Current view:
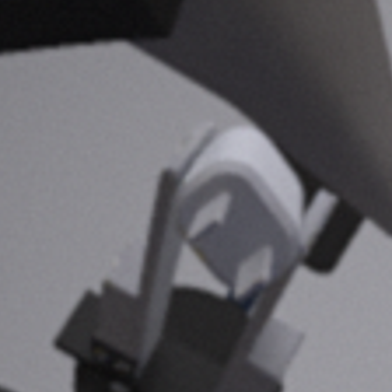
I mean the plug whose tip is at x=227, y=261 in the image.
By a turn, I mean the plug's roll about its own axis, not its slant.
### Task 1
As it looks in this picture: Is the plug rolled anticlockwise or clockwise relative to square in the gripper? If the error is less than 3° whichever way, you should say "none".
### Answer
clockwise
